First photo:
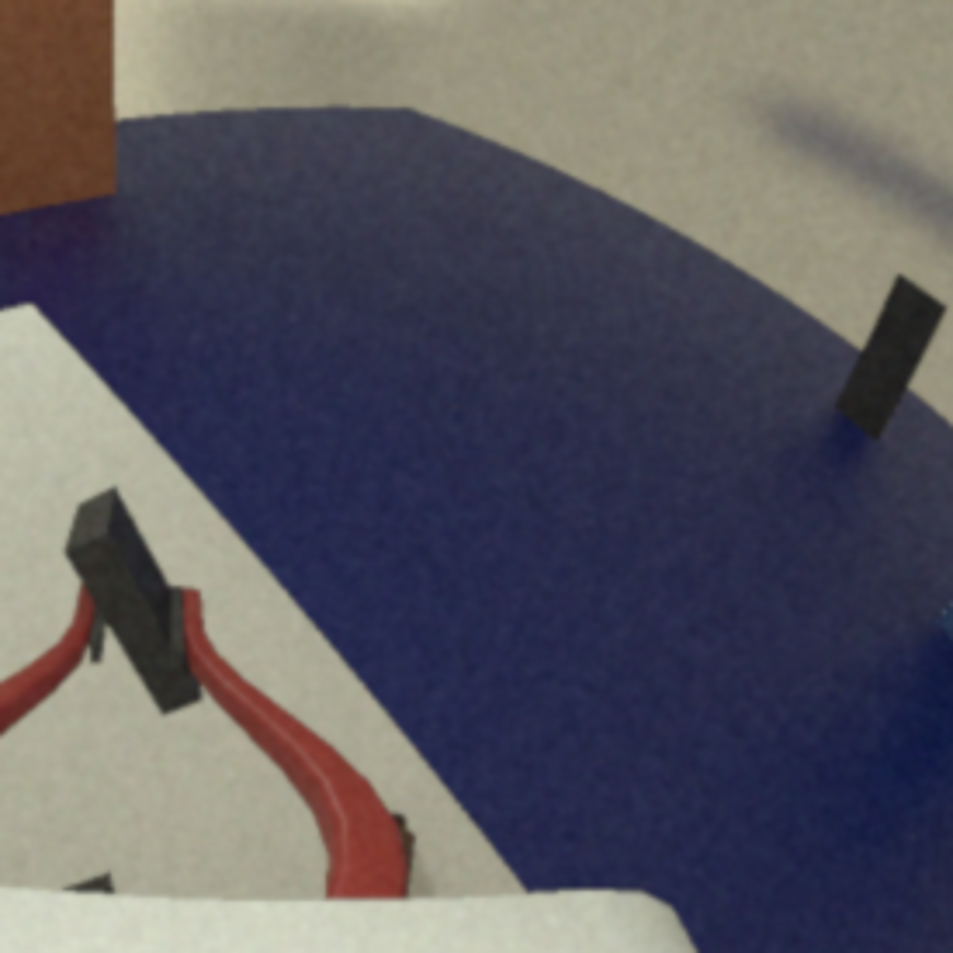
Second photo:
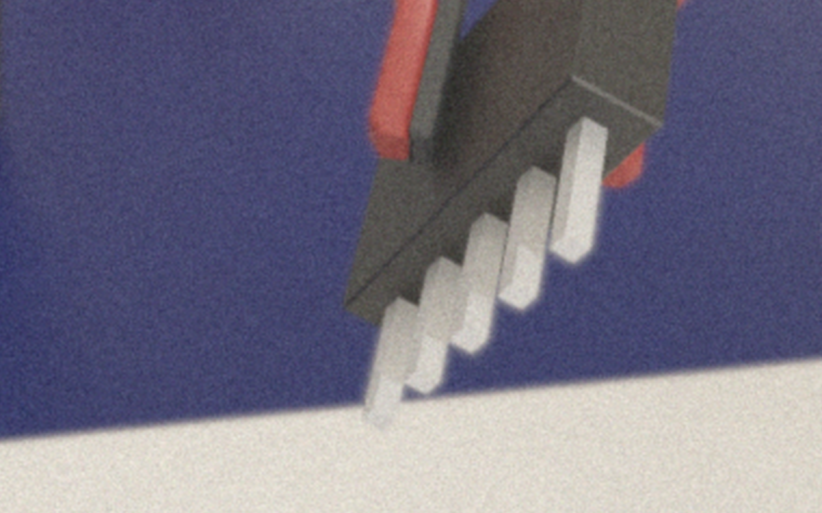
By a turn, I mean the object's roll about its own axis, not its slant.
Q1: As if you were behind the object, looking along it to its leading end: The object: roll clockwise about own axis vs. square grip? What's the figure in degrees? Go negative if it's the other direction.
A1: -30
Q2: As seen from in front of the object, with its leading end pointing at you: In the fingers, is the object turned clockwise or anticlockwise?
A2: clockwise
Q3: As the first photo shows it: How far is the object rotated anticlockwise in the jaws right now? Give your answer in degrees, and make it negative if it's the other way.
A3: 30
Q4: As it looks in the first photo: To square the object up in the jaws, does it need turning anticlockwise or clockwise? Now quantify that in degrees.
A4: 30° clockwise
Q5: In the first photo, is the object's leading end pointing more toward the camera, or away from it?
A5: away
